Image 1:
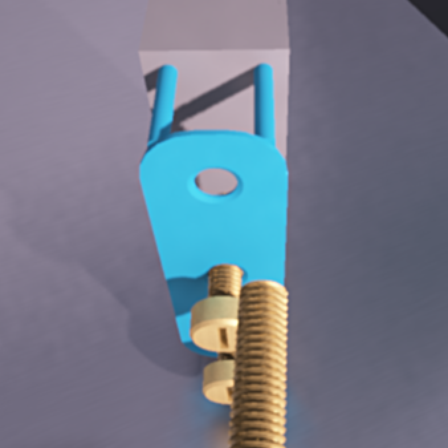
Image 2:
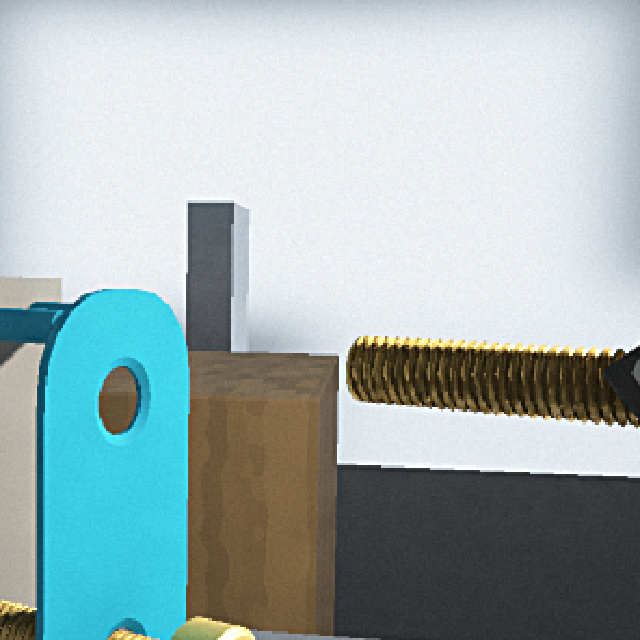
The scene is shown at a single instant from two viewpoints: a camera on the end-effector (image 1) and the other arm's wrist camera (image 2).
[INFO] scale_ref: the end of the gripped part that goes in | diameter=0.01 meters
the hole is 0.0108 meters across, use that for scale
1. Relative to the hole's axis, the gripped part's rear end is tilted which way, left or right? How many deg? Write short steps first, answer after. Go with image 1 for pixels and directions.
Leading end at (262, 291)
20 mm back along its center line: (258, 387)
If it were straight, that would be at (263, 387)
The difference has a component of 5.1 px left
At about 5.49 px/mm, that's 5.1 / 5.49 = 0.9 mm
Its rear end leans asin(0.9 / 20) = 3° that way, so its leading end points right
Answer: Left, 3°
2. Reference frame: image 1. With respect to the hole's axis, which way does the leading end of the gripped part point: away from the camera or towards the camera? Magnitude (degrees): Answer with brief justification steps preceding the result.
Leading end at (262, 291)
20 mm back along its center line: (258, 387)
If it were straight, that would be at (263, 387)
The difference has a component of 0.0 px towards the camera
At about 2.16 px/mm, that's 0.0 / 2.16 = 0.0 mm
Its rear end leans asin(0.0 / 20) = 0° that way
Answer: 0°
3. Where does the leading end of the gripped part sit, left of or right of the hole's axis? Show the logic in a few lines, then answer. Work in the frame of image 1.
Leading end at (262, 291), hole at (215, 185)
Gap along the axis ≈ 34.2 mm
Pushed straight in, it lands at (261, 167)
Its miss has a component of 45.3 px right
Scale that way ≈ 4.12 px/mm
Offset = 45.3 / 4.12 = 11.0 mm
Answer: Right
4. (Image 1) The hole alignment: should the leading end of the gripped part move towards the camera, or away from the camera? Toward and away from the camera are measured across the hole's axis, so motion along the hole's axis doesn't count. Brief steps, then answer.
Image 1: leading end at (262, 291), hole at (215, 185)
Image 2: leading end at (360, 368), hole at (124, 401)
Let g be the gap along the axis, d the offset away from image 1's camera, and s the offset to the right in image 1
s ≈ 11.0 mm
In image 1 it looks 20.9 mm out along the axis: 0.75 g + 0.65 d - 0.03 s = 20.9
In image 2 it looks -8.2 mm across the axis (down is positive): 0.99 d - 0.11 s = -8.2
Solving: g = 34.4 mm, d = -7.1 mm
Answer: Away
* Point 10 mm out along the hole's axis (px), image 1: (213, 217)
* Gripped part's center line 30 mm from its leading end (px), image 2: (570, 383)
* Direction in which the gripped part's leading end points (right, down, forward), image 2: [-0.82, -0.04, 0.58]
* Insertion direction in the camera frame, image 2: [-0.84, -0.04, 0.54]
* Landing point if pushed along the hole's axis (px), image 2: (167, 355)
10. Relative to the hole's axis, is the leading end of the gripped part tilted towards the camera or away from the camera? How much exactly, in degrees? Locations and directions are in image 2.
Away, 3°
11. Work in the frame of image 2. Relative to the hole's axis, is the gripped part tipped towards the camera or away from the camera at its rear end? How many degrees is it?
Towards, 3°
